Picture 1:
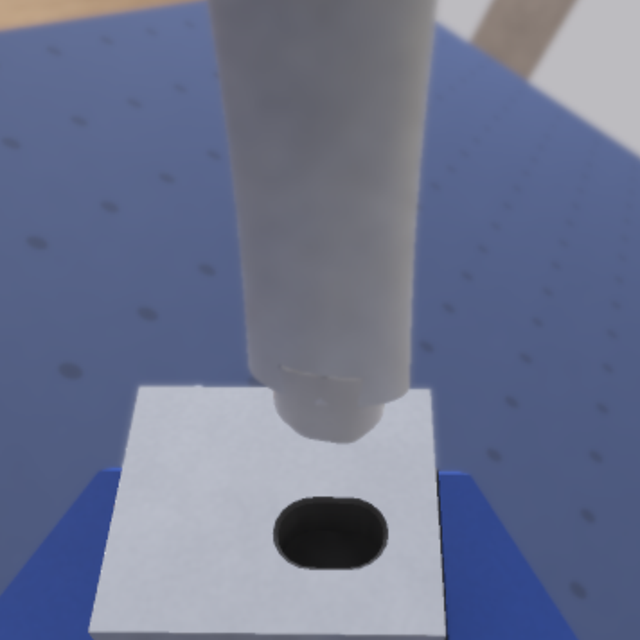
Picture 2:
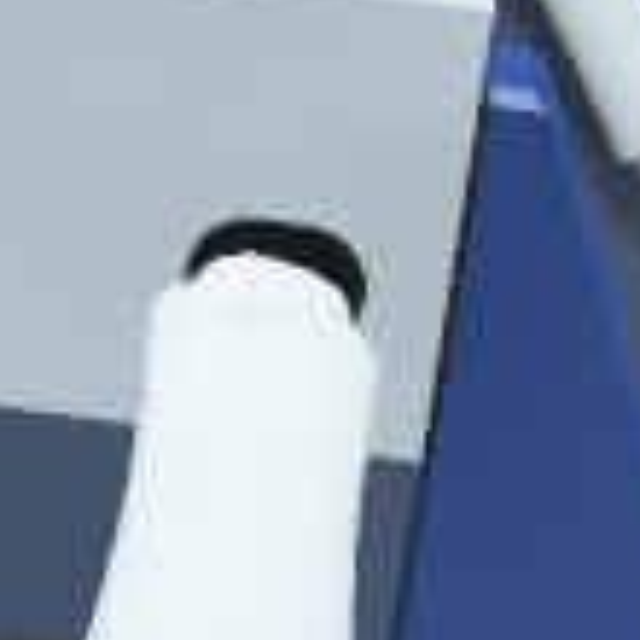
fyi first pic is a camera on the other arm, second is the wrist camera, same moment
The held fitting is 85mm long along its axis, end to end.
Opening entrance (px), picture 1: (330, 532)
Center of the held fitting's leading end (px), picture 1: (329, 420)
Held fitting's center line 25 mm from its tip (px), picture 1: (323, 127)
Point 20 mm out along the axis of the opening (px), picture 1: (326, 384)
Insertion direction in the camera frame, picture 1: [-0.01, 0.56, 0.83]
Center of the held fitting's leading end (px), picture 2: (271, 299)
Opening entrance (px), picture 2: (275, 285)
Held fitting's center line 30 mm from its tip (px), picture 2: (232, 592)
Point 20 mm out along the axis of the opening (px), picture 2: (253, 442)
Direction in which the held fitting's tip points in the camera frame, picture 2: [0.03, -0.60, 0.80]
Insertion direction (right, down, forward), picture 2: [0.03, -0.59, 0.81]
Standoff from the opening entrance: 11 mm
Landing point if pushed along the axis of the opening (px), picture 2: (283, 219)
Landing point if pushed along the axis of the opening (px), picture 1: (331, 495)
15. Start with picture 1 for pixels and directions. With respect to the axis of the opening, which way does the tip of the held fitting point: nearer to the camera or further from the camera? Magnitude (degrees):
Further, 1°
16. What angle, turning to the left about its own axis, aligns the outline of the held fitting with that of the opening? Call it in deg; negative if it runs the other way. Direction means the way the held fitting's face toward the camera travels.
-10
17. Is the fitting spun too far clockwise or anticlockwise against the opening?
clockwise
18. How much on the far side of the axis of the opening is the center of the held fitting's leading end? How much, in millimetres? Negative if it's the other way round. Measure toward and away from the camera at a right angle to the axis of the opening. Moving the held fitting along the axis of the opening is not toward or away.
4
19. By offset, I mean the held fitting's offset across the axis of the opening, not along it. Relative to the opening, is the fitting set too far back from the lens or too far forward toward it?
Too far back from the lens, 4 mm.
